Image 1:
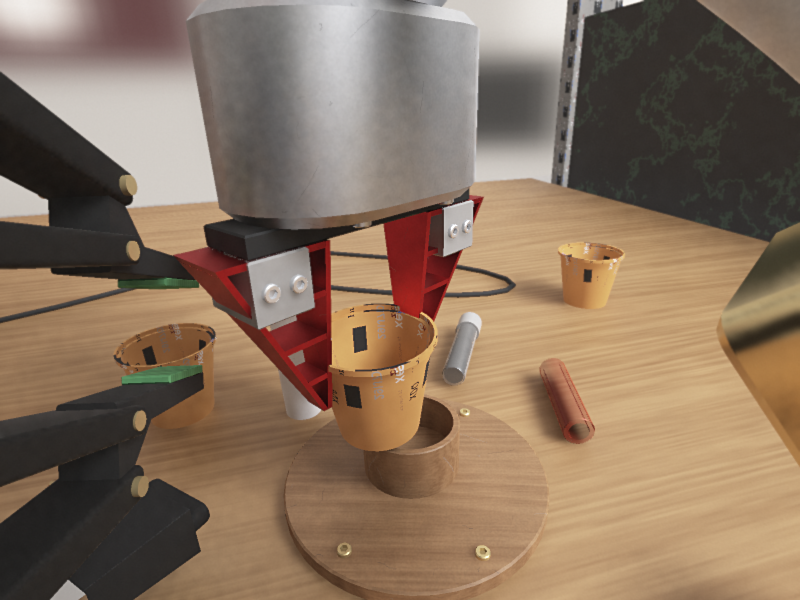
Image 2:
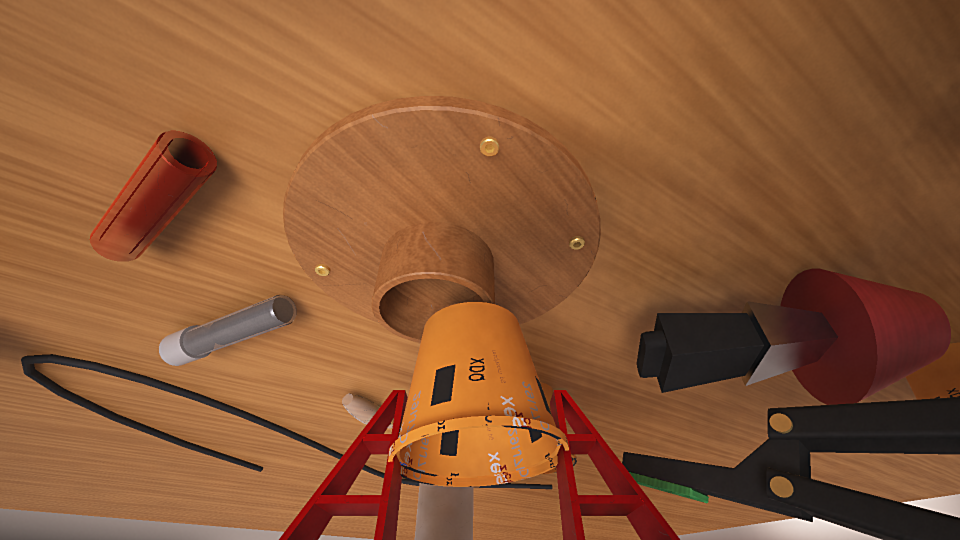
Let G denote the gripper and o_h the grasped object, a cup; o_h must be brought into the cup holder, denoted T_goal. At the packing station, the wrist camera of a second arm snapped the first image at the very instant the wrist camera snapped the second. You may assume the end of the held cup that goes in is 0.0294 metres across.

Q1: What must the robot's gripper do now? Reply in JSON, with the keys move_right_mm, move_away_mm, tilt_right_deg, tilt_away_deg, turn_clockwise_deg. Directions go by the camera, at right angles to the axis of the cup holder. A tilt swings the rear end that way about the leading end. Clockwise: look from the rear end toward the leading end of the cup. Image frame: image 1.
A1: {"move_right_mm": 11.6, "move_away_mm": 4.7, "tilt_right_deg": 1, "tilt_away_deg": 4, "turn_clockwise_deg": 0}
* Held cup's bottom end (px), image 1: [379, 422]
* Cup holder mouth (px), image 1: [410, 420]
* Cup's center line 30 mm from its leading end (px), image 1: [373, 353]
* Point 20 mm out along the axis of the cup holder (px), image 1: [409, 375]
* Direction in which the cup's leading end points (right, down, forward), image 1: [0.05, 0.89, 0.45]
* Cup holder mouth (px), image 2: [433, 313]
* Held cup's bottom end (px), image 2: [471, 331]
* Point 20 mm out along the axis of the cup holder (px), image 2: [428, 373]
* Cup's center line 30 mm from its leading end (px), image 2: [477, 428]
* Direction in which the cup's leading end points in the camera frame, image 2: [-0.06, -0.74, 0.67]
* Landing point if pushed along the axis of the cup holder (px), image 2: [471, 322]
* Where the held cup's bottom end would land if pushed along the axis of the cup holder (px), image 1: [380, 429]

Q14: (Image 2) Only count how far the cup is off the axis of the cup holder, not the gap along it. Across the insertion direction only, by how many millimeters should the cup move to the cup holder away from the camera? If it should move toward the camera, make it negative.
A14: -4 mm

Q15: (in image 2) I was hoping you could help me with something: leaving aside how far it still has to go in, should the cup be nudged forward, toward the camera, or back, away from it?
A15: forward

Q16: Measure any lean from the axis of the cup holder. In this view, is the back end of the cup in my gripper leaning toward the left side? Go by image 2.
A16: No

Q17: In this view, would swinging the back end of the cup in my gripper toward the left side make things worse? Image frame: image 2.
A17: No
